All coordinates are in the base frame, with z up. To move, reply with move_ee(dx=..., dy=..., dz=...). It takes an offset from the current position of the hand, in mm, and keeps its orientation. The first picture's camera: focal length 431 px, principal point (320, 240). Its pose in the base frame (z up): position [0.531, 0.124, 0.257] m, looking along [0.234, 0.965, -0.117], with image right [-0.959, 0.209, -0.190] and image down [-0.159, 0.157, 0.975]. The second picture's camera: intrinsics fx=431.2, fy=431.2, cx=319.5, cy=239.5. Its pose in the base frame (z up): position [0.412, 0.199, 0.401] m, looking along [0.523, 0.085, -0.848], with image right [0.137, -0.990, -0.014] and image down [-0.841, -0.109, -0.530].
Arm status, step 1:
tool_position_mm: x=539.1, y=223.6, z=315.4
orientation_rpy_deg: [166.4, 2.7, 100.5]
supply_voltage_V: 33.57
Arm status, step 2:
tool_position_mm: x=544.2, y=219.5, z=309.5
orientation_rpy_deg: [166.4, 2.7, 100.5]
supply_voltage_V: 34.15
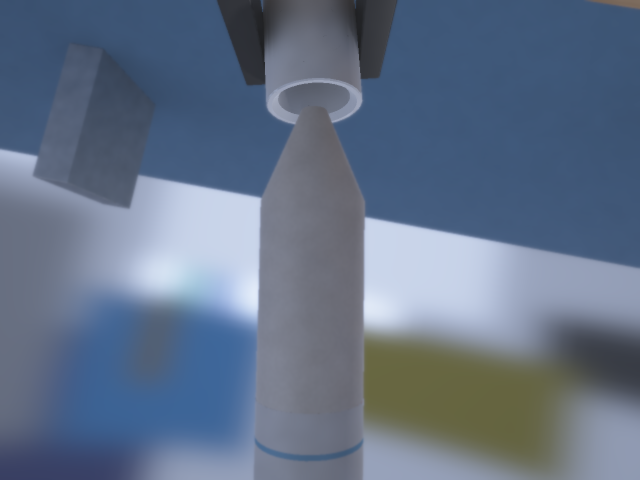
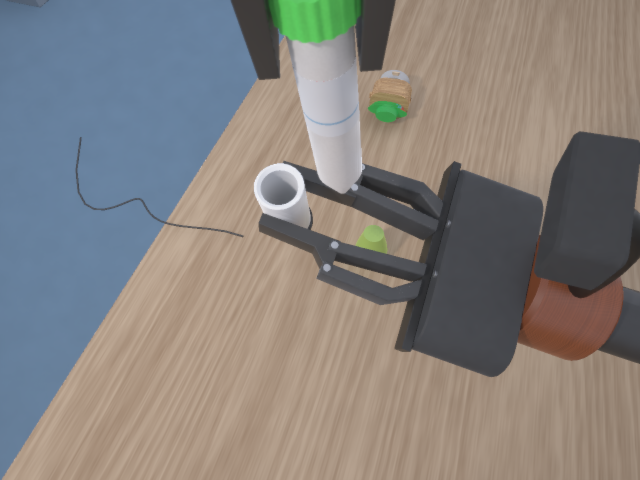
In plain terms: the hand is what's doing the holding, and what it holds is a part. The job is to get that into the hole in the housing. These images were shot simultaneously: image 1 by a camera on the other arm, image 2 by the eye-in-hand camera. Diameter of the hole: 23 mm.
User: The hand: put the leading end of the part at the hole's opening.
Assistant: move_ee(dx=12.9, dy=39.2, dz=-19.3)
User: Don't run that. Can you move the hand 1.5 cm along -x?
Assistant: move_ee(dx=-15.0, dy=0.0, dz=0.0)
